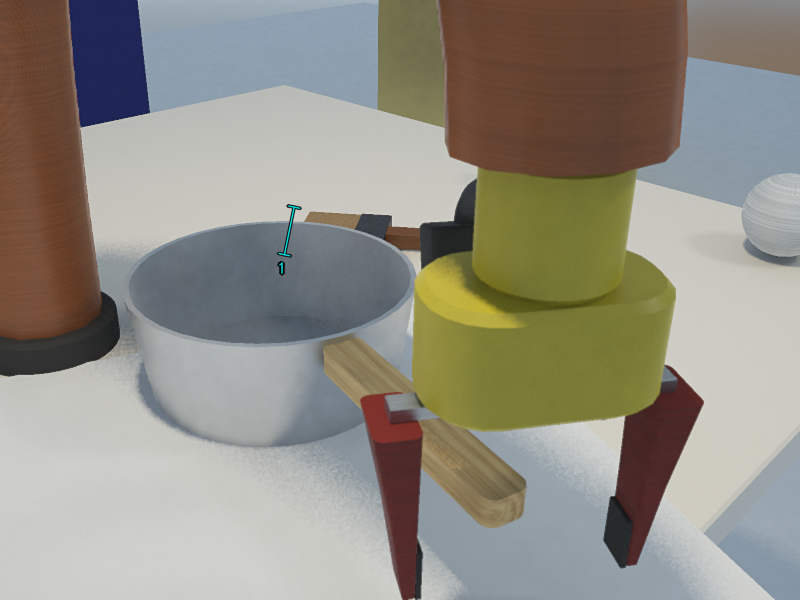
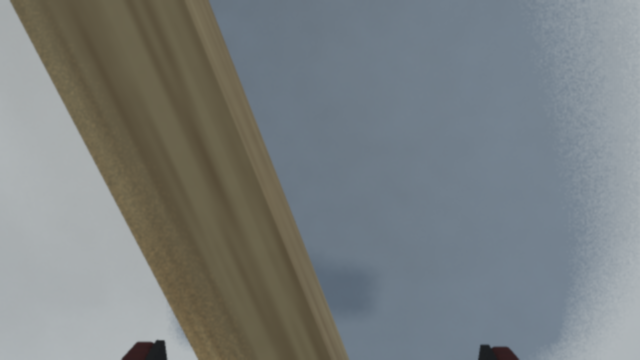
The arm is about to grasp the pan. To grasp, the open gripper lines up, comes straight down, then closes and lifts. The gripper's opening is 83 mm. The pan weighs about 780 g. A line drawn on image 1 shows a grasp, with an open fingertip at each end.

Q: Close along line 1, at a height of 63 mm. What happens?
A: It swings in the fingers, since they grip too far from its center of mass.
